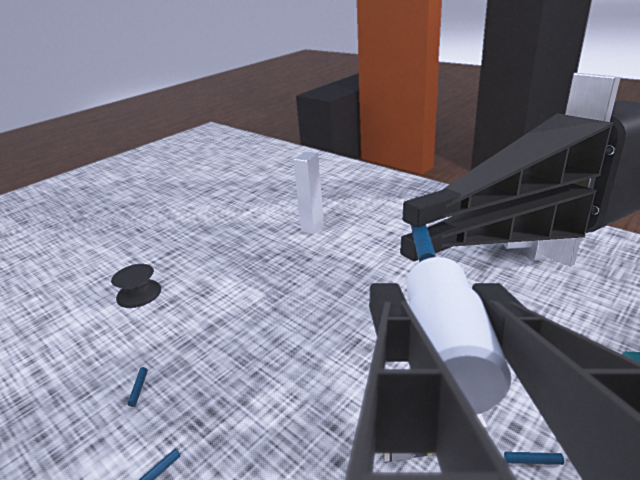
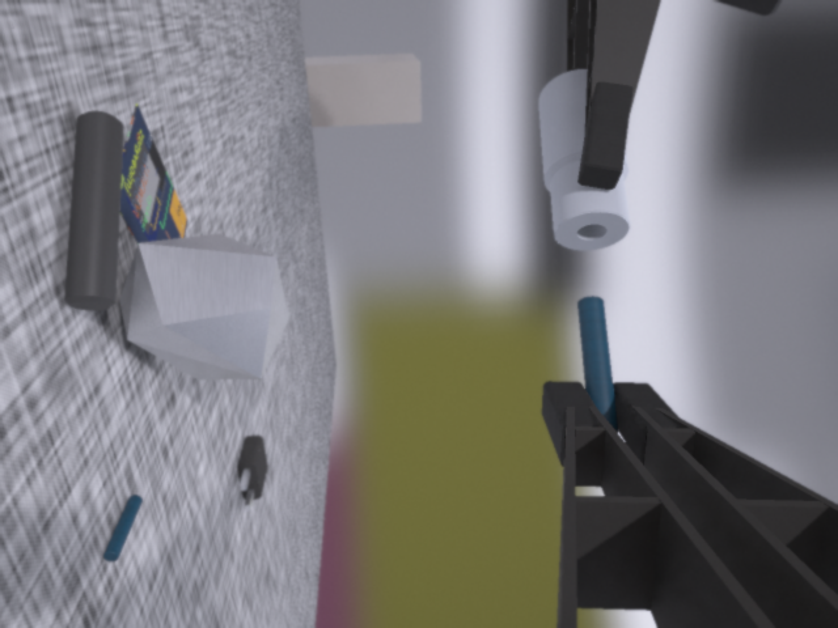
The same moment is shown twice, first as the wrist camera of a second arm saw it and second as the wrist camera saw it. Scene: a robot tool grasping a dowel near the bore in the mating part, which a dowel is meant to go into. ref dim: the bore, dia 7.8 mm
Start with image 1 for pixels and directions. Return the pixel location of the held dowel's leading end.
[427, 259]
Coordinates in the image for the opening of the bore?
[435, 282]
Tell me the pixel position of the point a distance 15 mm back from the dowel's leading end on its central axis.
[422, 242]
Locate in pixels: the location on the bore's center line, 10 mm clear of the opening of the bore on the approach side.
[431, 268]
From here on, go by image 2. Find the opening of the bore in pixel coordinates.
[591, 232]
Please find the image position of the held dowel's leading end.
[590, 301]
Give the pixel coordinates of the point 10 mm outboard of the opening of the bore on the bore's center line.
[595, 265]
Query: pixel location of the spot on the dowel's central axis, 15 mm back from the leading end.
[596, 356]
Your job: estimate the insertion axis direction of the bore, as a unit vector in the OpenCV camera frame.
[0.03, -0.90, 0.43]
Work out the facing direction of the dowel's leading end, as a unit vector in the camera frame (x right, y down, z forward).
[0.03, -0.90, 0.43]
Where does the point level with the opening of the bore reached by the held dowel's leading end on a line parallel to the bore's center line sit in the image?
[583, 232]
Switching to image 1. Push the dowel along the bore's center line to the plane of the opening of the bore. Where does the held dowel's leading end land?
[435, 288]
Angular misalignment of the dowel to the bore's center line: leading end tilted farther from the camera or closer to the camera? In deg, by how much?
0°
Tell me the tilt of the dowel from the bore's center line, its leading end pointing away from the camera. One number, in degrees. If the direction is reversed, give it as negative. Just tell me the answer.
0
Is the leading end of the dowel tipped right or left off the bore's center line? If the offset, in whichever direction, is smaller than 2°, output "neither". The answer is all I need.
neither
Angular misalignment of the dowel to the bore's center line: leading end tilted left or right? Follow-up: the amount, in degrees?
0°
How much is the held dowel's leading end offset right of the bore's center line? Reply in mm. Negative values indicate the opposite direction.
-0.6
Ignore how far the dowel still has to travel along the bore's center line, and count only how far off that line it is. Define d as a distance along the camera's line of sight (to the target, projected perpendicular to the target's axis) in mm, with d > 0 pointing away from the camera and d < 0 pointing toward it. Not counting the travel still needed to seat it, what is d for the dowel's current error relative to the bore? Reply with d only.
2.2
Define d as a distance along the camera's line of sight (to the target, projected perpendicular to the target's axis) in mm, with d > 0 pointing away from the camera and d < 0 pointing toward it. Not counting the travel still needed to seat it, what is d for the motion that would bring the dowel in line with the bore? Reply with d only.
-2.2
